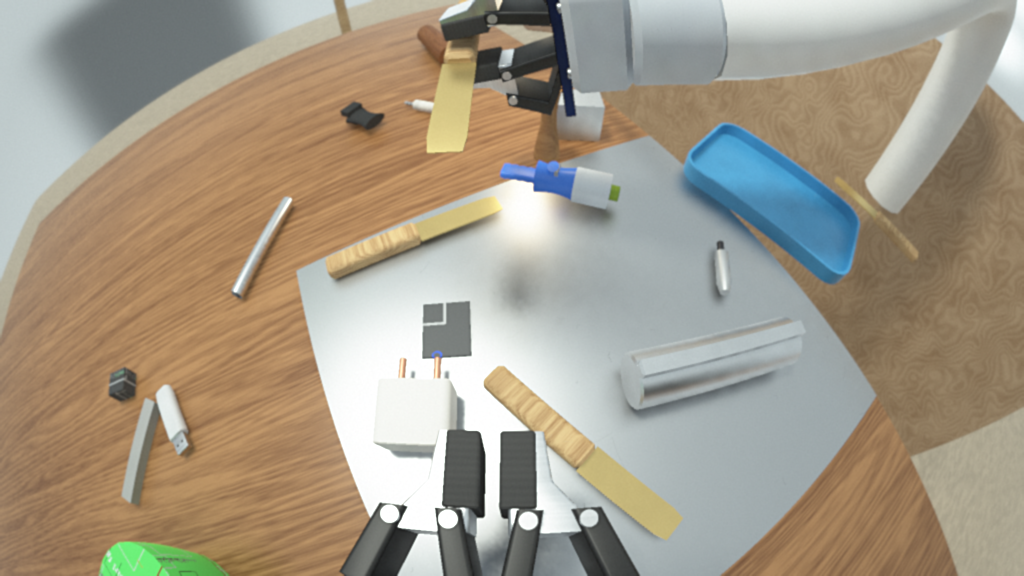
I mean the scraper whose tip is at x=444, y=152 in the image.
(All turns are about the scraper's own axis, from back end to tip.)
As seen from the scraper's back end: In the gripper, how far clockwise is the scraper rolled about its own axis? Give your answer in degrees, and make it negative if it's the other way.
-11
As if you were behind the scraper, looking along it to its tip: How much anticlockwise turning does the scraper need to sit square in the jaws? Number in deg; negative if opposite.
-11
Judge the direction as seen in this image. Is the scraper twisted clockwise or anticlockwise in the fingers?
clockwise
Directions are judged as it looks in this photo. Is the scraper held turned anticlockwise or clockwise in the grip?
clockwise
